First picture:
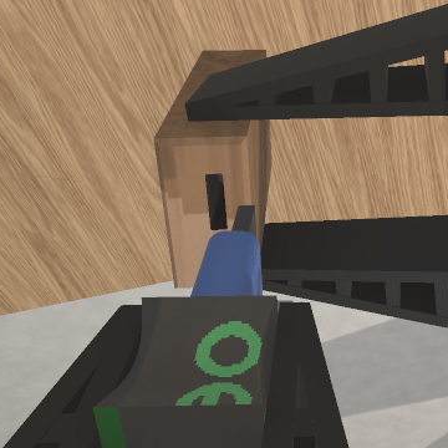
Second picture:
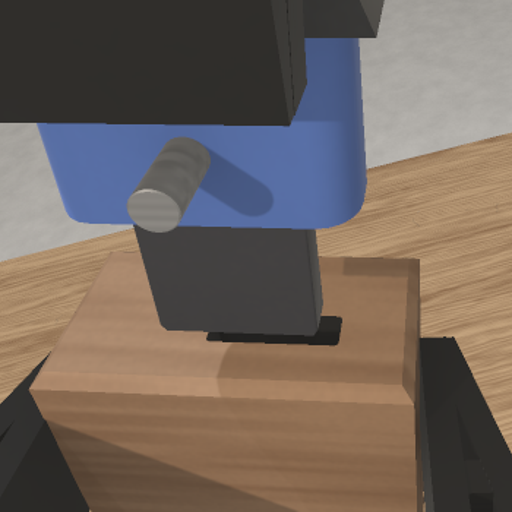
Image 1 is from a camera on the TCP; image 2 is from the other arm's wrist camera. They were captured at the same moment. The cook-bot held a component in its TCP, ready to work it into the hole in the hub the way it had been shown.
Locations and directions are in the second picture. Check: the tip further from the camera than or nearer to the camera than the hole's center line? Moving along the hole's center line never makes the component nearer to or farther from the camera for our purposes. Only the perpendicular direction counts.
nearer
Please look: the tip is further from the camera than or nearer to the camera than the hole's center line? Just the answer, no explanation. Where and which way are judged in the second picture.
nearer
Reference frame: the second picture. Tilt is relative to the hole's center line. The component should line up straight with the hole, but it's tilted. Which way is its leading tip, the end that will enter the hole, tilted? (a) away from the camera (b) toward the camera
b
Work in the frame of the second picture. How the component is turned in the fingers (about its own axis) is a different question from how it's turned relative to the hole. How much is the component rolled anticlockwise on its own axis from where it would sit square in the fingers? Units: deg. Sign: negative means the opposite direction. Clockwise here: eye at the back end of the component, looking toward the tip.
0
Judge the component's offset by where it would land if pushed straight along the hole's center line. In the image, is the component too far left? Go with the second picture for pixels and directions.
Yes
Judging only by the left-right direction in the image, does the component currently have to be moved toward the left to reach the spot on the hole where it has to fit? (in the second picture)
No
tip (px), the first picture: (249, 233)
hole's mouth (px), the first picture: (216, 202)
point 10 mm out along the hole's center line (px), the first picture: (208, 231)
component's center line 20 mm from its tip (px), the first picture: (231, 310)
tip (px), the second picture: (243, 318)
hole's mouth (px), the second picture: (275, 328)
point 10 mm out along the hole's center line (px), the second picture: (262, 262)
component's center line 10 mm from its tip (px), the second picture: (227, 231)
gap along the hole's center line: 11.7 mm
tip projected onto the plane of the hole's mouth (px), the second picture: (261, 399)
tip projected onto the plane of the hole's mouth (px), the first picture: (254, 199)
